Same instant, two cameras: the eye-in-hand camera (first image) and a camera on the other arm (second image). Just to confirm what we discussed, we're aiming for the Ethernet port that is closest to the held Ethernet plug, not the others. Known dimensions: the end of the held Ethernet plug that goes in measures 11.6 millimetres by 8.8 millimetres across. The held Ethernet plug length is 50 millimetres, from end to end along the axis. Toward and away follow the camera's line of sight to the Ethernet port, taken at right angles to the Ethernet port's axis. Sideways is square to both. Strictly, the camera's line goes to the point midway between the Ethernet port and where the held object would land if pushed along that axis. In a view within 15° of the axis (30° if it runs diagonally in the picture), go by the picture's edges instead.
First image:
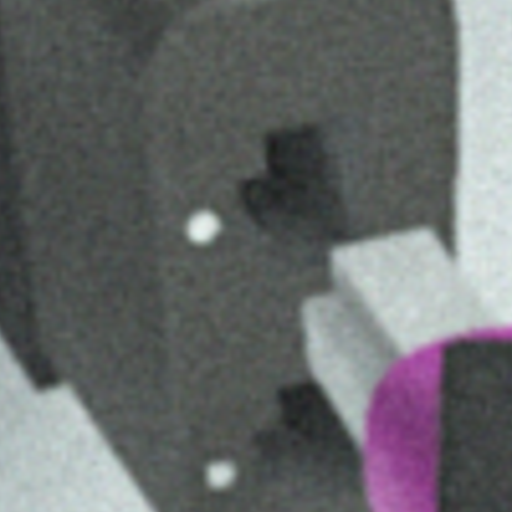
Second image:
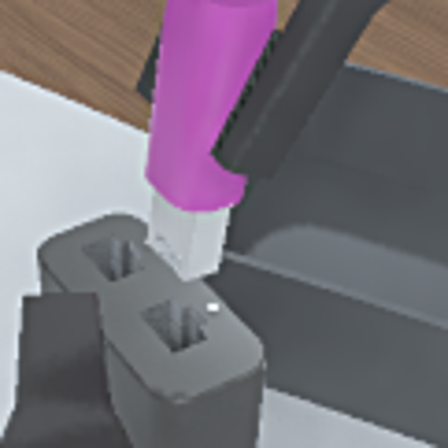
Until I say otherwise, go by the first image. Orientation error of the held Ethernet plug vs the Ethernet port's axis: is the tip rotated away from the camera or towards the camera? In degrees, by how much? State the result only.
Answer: 6 degrees away
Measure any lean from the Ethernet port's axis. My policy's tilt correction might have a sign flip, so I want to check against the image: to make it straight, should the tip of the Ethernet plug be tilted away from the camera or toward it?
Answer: The tip should be tilted toward the camera.
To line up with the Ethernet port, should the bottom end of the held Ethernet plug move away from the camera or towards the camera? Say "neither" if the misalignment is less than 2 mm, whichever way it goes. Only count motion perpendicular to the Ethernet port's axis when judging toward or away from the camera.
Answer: neither
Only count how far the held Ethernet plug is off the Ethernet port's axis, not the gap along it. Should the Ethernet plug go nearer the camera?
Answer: No
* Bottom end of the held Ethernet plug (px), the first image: (383, 312)
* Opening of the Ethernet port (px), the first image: (314, 196)
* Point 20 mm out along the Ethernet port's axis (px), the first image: (443, 342)
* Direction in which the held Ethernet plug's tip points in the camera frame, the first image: [-0.43, -0.54, 0.72]
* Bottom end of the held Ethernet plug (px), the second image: (181, 257)
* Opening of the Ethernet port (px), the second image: (172, 325)
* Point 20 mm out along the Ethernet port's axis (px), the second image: (172, 238)
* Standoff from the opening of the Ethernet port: 15.0 mm
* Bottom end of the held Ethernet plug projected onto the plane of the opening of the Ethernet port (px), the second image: (181, 321)
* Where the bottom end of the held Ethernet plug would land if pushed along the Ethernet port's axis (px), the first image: (289, 203)
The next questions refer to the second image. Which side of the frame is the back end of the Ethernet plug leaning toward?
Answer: Right
